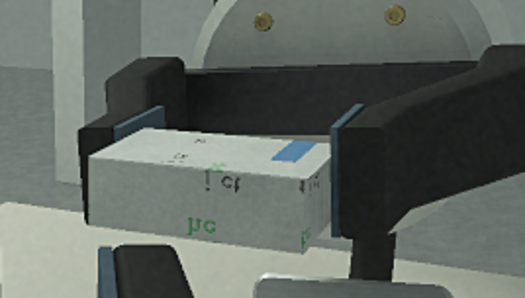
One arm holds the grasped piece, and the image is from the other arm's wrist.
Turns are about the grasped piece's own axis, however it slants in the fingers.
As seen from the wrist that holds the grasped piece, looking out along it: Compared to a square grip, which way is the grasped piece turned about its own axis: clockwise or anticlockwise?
anticlockwise

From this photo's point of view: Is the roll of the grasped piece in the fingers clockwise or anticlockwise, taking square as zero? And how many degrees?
5° clockwise
